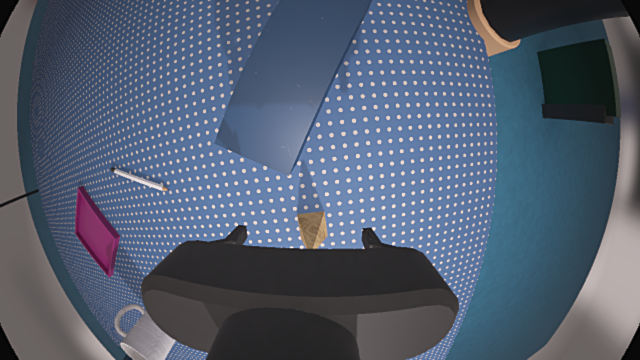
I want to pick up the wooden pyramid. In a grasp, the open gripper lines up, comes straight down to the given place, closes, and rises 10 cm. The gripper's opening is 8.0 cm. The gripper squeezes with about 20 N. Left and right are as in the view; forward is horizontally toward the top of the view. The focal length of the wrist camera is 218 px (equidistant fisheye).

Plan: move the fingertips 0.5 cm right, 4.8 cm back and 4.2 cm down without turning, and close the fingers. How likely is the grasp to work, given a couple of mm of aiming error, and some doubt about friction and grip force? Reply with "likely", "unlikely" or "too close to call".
unlikely
